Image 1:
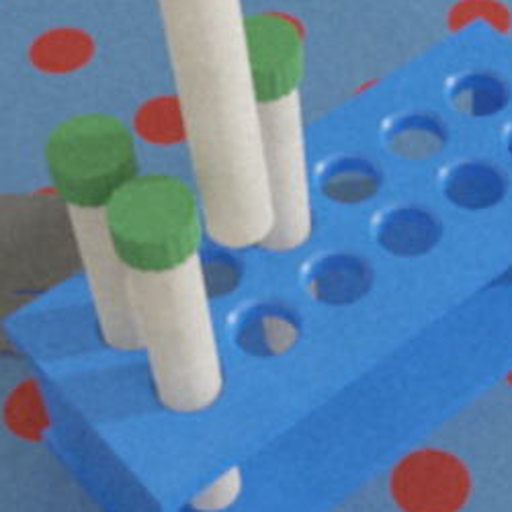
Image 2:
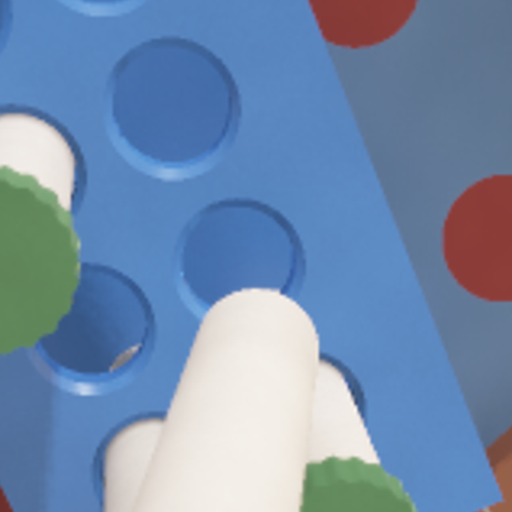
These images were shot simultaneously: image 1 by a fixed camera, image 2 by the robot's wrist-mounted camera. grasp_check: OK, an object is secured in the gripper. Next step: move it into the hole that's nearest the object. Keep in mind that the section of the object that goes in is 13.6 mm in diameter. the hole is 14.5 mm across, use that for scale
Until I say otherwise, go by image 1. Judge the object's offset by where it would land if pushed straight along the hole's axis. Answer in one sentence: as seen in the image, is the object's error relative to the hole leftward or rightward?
Its error is leftward.
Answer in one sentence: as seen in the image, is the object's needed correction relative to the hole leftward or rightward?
Its needed correction is rightward.
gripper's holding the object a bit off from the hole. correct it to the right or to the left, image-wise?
to the right
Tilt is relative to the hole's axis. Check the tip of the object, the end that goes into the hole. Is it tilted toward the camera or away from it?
Toward the camera
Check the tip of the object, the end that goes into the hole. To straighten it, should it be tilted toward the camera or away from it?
Away from it
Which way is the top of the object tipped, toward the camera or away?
away
